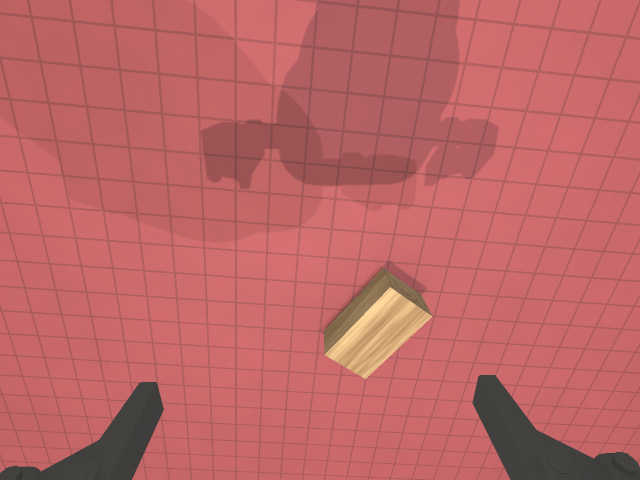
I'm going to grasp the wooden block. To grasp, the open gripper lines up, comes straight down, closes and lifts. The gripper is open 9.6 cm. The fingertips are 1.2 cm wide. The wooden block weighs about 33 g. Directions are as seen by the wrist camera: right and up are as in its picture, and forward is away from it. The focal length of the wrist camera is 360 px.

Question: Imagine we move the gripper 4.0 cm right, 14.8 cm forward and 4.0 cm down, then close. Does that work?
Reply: No

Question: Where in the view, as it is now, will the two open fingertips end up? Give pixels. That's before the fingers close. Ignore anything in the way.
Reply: [308, 361] and [442, 359]

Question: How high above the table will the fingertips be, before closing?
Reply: 1.0 cm
